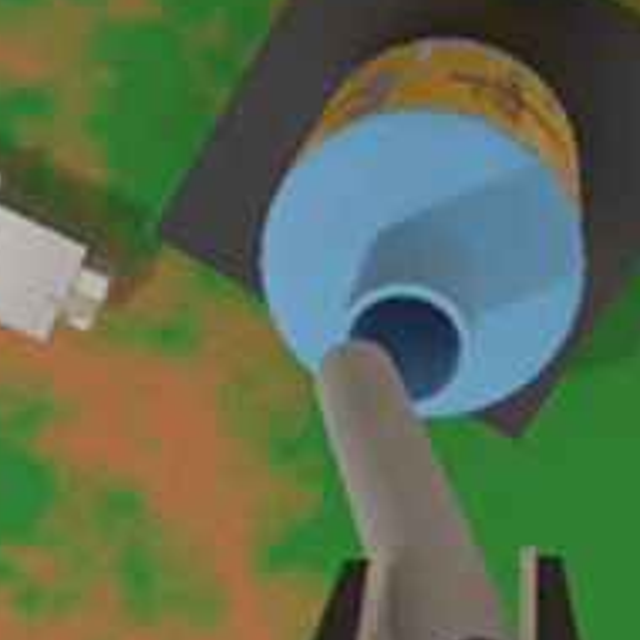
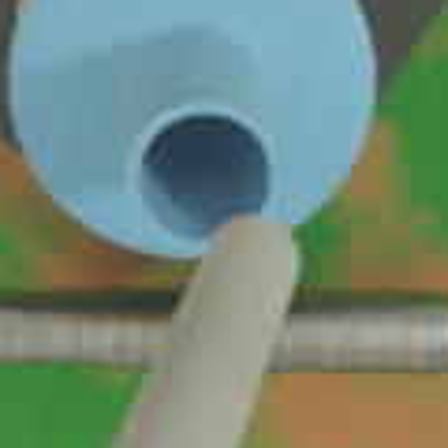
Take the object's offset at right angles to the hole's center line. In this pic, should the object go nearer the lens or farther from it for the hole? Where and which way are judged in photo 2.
Nearer

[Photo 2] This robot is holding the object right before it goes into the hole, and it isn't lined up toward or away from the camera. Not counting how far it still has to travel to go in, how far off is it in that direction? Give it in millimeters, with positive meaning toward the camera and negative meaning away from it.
-3.4 mm

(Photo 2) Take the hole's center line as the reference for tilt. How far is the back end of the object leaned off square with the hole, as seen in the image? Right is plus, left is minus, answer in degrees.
-14°

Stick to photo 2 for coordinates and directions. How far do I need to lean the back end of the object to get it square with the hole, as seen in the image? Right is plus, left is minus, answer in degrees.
14°

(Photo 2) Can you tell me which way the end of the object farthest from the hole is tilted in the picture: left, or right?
Left

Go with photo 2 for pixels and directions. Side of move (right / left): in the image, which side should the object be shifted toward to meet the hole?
Left

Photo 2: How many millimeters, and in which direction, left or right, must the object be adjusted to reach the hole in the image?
3.9 mm, left

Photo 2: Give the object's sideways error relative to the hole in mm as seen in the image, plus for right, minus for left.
+3.9 mm
